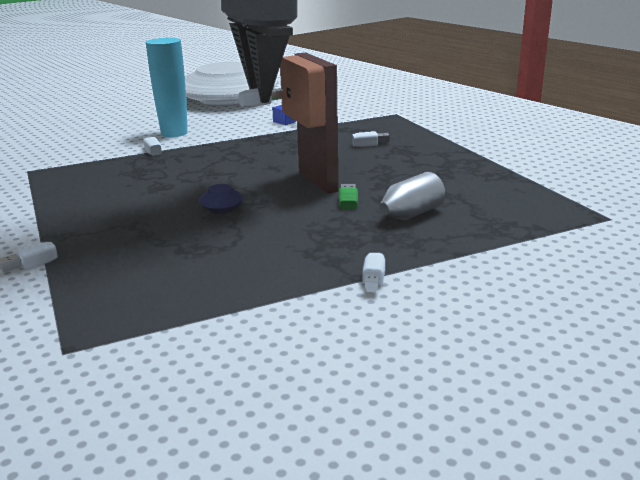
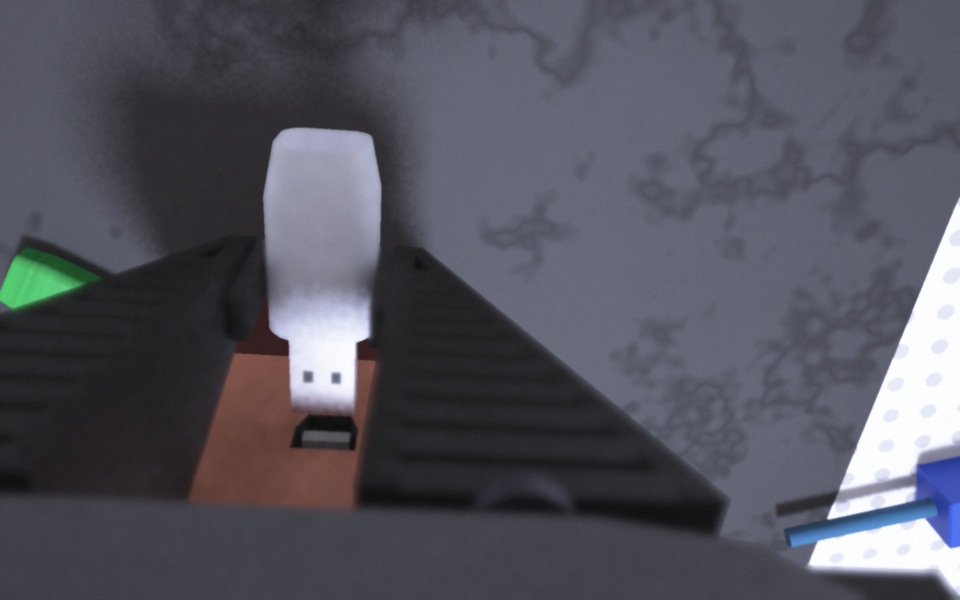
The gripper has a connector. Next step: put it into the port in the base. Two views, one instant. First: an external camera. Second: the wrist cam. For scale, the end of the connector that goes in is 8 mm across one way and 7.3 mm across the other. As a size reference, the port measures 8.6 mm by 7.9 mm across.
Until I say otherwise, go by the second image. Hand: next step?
It's lined up and straight, so slide it straight in.
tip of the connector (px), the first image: (282, 93)
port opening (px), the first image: (288, 92)
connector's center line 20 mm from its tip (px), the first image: (259, 97)
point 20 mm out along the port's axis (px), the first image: (265, 96)
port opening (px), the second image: (326, 431)
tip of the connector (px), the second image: (326, 399)
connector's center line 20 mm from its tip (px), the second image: (325, 262)
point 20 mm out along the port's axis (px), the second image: (326, 301)
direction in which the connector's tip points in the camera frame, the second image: [-0.08, 0.90, 0.44]
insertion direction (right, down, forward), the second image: [-0.09, 0.89, 0.44]
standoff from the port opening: 5 mm
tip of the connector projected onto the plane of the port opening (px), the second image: (326, 432)
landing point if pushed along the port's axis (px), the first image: (288, 92)
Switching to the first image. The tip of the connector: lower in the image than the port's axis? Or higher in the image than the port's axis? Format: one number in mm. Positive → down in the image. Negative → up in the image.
0
